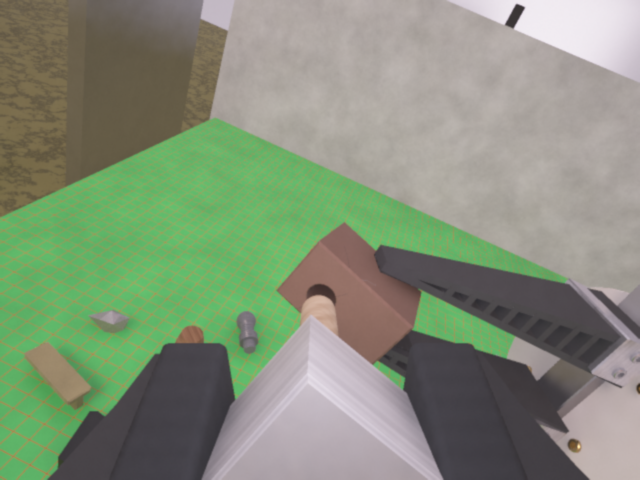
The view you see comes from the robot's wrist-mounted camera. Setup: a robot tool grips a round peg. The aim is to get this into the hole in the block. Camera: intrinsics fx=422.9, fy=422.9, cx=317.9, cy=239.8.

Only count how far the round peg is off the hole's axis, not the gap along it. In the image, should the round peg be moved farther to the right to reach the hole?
No
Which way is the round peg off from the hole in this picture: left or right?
right
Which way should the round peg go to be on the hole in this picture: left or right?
left
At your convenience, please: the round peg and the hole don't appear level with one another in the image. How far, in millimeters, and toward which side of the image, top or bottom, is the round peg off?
Toward the top, 9 mm
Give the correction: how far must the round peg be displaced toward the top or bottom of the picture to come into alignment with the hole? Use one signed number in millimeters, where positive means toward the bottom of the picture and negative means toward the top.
+9 mm
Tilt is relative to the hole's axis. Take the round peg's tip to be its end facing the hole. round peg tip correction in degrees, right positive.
17
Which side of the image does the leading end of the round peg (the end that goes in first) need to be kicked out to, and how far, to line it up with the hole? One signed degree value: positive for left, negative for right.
-17°
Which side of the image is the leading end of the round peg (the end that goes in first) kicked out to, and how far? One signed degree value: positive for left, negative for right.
17°
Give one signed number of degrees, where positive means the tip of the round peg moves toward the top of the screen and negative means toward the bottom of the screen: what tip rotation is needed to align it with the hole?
5
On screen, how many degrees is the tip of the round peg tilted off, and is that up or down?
5°, down
